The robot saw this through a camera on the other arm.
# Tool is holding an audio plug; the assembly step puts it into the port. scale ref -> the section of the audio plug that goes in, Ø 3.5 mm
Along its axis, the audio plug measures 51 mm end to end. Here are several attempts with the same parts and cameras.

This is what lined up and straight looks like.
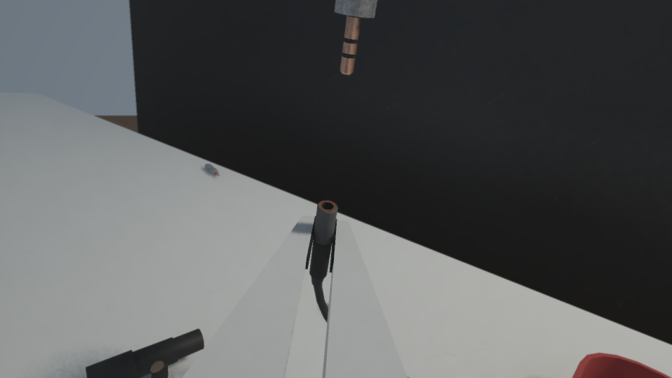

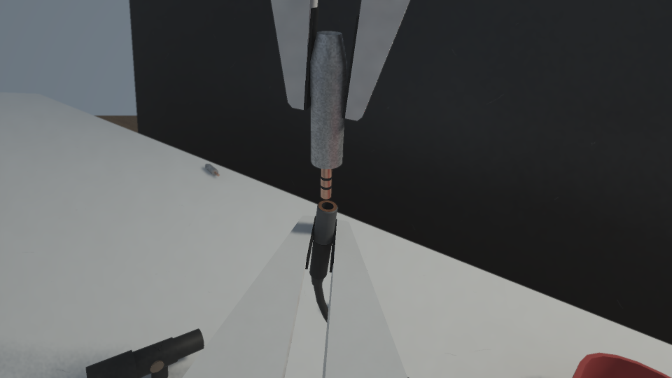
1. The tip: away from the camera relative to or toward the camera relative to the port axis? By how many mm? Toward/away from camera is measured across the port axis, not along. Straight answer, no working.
away, 0.9 mm
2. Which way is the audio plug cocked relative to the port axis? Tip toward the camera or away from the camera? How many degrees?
away, 1°
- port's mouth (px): (327, 206)
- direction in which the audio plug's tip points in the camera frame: [-0.03, 0.83, 0.56]

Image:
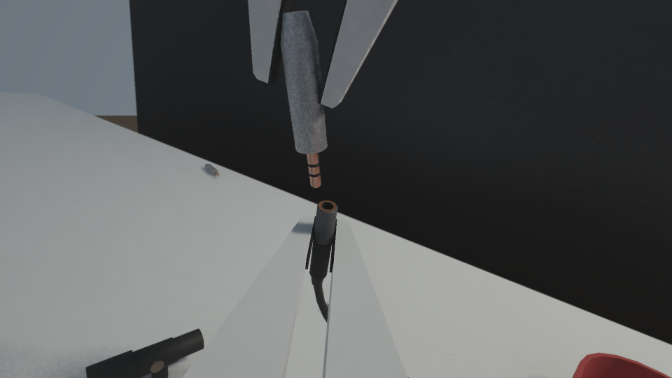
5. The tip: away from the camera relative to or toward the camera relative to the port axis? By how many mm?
away, 1.0 mm
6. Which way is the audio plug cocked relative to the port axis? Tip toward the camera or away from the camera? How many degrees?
toward, 2°
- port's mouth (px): (327, 206)
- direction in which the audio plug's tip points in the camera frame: [0.07, 0.85, 0.52]

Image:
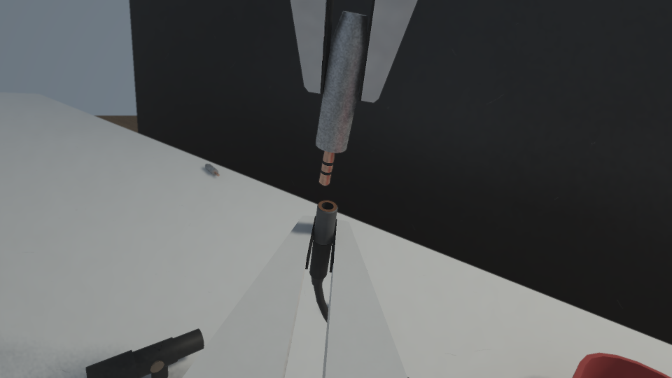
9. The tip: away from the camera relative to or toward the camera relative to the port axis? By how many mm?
away, 2.1 mm
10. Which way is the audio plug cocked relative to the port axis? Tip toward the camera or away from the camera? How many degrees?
toward, 2°
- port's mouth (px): (327, 206)
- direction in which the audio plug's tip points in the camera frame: [-0.17, 0.84, 0.52]

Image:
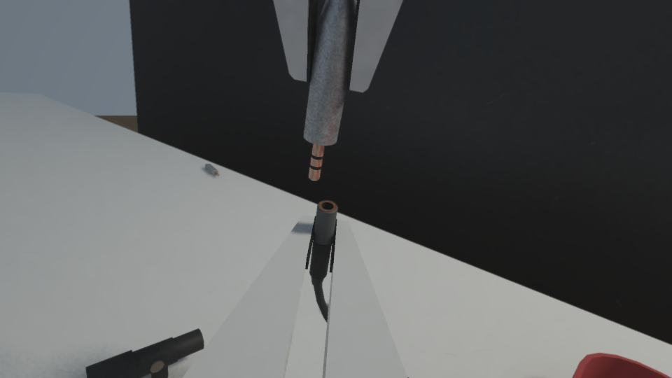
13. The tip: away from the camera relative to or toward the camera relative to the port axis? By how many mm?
toward, 2.6 mm
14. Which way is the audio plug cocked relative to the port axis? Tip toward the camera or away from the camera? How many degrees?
toward, 1°
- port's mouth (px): (327, 206)
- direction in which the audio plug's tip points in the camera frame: [-0.17, 0.83, 0.53]

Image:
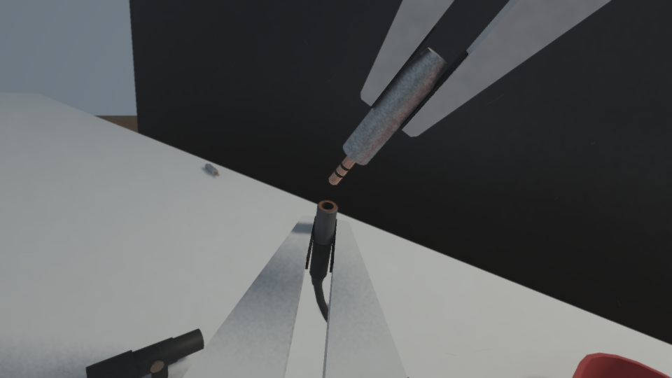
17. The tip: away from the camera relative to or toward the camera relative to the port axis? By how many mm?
away, 5.6 mm
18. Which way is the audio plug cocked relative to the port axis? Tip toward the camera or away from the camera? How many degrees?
away, 4°
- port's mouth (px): (327, 206)
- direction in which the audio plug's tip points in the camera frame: [-0.55, 0.64, 0.54]

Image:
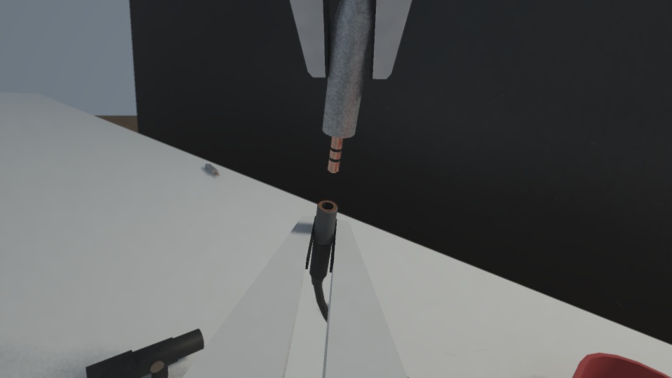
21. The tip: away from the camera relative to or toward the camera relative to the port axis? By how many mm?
away, 1.3 mm
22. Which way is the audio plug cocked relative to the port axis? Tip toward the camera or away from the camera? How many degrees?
0°
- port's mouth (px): (327, 206)
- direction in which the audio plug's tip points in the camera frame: [-0.13, 0.83, 0.55]

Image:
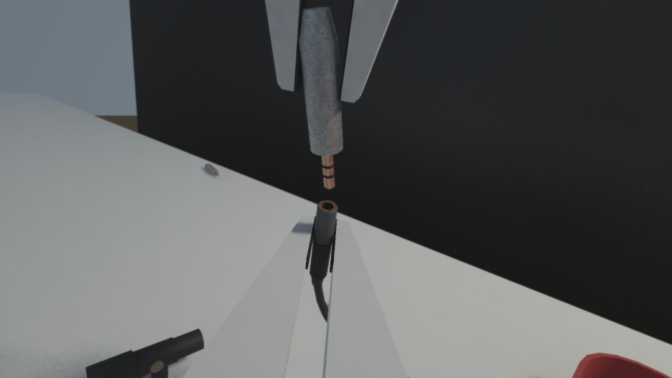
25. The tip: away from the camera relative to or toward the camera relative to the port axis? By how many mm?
toward, 1.0 mm
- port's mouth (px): (327, 206)
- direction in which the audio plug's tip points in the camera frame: [0.05, 0.83, 0.55]
